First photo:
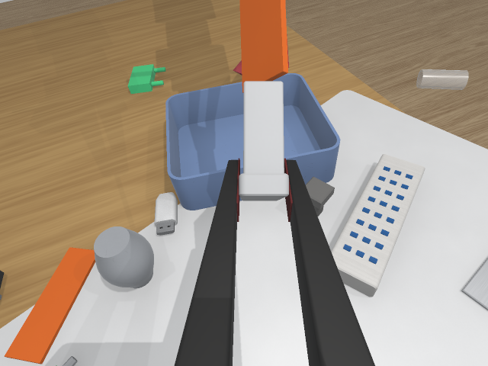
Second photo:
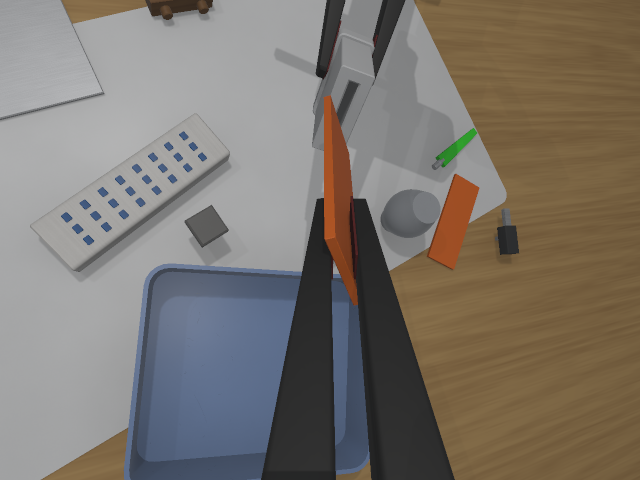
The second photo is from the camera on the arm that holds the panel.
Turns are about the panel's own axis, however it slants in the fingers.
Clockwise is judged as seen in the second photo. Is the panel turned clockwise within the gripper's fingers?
No
